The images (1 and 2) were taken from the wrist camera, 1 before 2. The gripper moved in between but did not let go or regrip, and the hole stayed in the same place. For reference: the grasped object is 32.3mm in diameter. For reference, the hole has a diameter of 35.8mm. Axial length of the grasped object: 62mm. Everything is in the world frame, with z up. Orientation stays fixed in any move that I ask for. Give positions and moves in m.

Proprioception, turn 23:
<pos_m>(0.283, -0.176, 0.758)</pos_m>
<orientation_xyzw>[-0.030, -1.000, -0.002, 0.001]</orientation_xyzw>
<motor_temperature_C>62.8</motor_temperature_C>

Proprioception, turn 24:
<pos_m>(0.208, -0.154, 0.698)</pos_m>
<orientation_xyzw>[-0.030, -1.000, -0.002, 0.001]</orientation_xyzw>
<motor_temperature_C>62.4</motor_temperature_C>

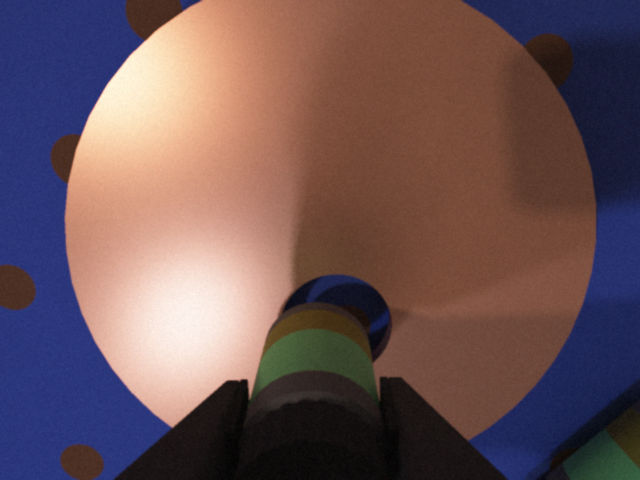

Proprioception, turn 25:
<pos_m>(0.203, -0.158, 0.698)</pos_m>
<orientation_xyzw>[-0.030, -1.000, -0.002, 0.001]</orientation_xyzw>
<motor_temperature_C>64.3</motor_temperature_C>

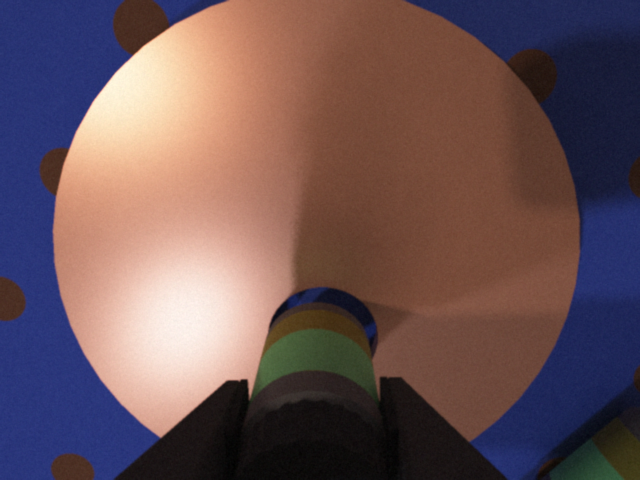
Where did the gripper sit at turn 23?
(0.283, -0.176, 0.758)

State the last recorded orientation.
[-0.030, -1.000, -0.002, 0.001]

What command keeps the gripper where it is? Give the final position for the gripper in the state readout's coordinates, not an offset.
(0.203, -0.158, 0.698)
